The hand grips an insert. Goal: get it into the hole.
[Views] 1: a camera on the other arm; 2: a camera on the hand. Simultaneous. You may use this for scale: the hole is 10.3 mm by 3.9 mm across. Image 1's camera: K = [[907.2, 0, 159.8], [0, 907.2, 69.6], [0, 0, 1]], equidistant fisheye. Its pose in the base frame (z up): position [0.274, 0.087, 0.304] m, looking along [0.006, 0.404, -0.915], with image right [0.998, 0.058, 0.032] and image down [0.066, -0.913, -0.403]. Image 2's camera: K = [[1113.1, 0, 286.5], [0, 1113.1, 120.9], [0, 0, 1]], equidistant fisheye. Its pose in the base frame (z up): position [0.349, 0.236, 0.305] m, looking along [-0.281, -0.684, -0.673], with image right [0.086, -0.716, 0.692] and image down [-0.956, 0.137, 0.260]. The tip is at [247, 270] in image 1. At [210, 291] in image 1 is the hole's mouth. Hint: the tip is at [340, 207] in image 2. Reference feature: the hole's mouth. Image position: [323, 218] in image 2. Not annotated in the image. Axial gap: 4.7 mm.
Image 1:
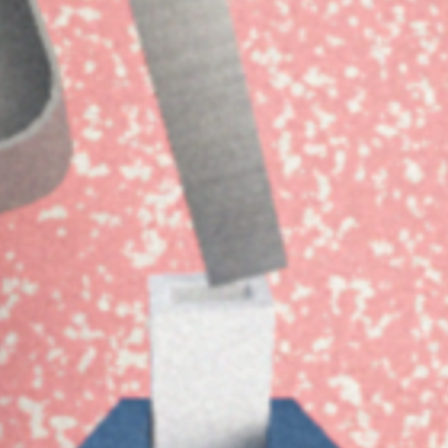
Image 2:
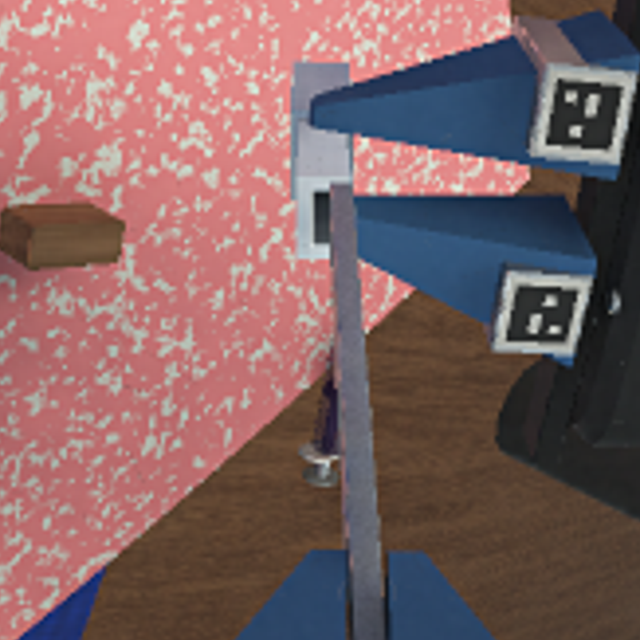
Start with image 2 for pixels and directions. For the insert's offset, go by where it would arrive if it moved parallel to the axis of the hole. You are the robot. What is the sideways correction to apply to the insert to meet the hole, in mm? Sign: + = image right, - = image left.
-2.9 mm
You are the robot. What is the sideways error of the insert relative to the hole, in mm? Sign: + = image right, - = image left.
+2.9 mm
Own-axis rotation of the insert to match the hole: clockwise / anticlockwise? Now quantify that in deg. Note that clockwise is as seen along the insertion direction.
0 degrees
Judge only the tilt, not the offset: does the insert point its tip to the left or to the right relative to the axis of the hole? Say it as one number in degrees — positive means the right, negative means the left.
-1
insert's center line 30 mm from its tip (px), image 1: [190, 50]
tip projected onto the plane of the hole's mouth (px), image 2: [339, 195]
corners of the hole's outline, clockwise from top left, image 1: [168, 284], [248, 280], [252, 297], [170, 302]
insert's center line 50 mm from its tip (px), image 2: [355, 452]
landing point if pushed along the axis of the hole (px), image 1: [246, 301]
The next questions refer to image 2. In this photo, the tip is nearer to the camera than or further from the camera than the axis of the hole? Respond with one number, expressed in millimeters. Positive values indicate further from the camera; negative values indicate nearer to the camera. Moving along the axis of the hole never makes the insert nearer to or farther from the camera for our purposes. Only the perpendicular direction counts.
-4.1
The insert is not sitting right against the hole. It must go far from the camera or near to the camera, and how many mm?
Far from the camera, by 4.1 mm.
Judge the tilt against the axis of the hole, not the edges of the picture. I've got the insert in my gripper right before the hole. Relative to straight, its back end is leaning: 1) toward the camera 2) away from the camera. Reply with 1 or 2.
2
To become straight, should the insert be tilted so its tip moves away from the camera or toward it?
It should be tilted so its tip moves away from the camera.
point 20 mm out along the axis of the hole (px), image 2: [324, 276]
